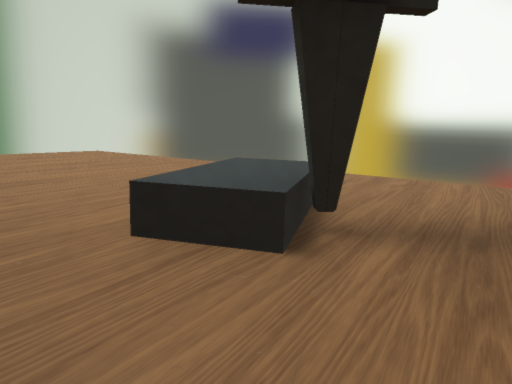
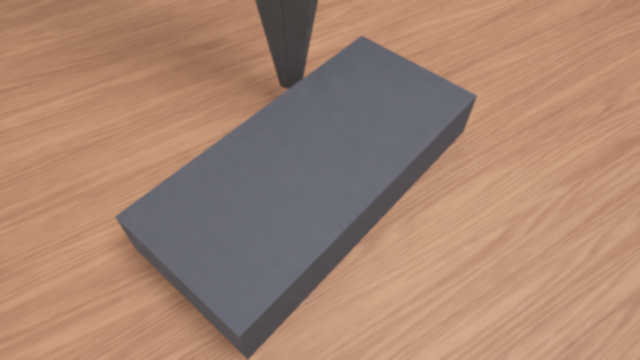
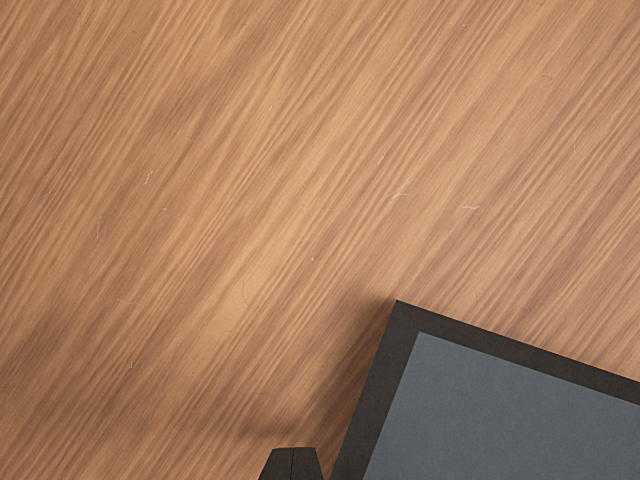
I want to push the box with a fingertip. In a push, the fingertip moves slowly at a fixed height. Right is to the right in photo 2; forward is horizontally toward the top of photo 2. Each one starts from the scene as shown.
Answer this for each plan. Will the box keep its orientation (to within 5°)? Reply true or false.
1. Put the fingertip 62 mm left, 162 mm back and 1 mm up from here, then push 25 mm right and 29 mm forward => true
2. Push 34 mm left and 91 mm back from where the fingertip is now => false
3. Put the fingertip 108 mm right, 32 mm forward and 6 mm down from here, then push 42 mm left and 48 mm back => true
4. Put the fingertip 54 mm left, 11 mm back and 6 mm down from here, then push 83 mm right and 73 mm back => true
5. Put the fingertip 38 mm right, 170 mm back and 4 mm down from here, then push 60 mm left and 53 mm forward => false
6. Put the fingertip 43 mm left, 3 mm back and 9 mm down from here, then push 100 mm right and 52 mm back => false
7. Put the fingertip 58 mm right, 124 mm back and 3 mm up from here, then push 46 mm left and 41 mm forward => false
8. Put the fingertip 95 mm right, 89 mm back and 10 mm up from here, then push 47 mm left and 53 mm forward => false
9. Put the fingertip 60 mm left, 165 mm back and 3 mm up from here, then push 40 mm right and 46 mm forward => true
